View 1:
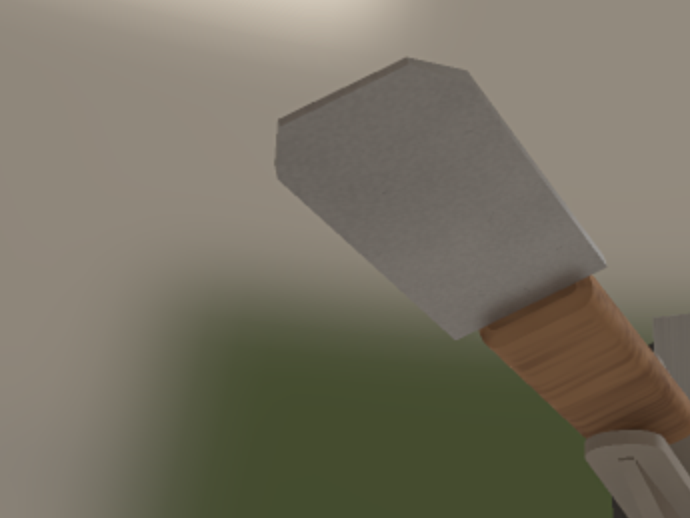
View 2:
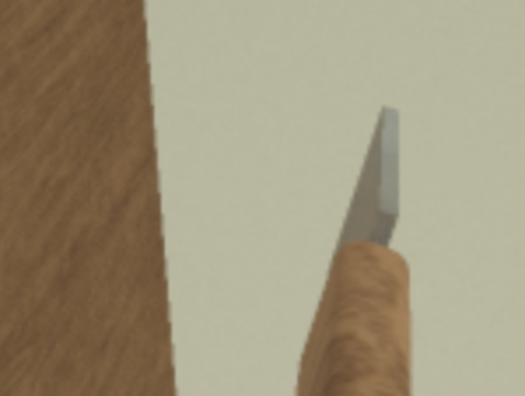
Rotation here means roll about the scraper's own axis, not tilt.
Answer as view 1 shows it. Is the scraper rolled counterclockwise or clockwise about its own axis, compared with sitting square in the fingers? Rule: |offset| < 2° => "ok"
Counterclockwise
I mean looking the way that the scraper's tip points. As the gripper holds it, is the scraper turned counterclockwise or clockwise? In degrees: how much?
Clockwise, 18.6°
